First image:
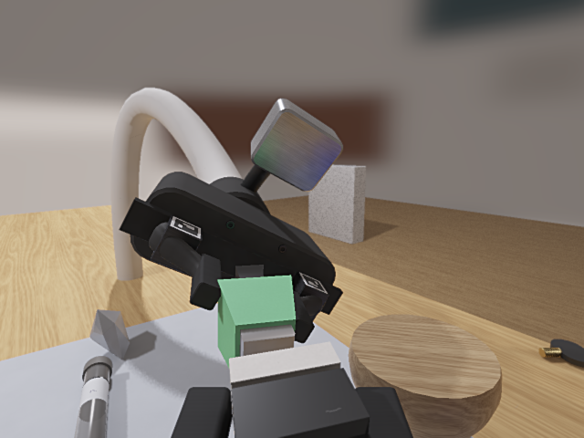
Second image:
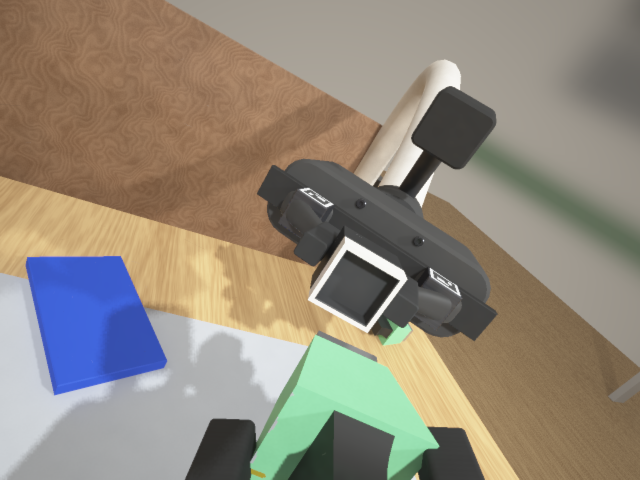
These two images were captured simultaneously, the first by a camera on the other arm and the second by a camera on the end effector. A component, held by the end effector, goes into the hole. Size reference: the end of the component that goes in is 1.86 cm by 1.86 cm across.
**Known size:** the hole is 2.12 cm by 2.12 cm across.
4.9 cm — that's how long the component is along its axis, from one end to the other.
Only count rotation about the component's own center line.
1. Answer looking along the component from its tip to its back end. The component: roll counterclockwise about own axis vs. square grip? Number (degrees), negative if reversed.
26.9

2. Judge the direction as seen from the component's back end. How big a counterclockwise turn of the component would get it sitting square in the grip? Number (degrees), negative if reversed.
26.9

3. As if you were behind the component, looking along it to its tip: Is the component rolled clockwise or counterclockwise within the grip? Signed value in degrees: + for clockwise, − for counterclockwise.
26.9

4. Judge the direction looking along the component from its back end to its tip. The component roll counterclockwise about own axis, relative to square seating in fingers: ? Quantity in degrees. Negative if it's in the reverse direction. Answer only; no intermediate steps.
-26.9
